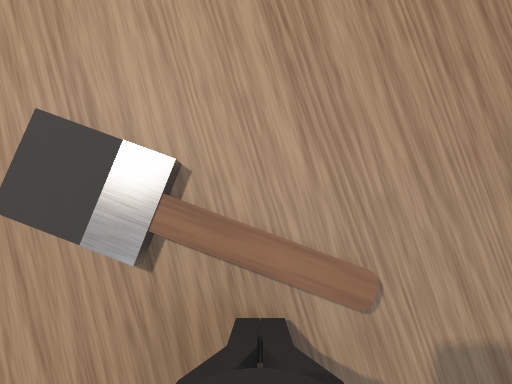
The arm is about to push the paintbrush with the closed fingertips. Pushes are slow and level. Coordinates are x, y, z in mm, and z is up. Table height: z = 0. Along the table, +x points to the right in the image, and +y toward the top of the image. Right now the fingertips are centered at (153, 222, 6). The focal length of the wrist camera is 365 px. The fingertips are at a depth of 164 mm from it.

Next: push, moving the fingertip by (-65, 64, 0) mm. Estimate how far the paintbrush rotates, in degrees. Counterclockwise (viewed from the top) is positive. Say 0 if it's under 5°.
0
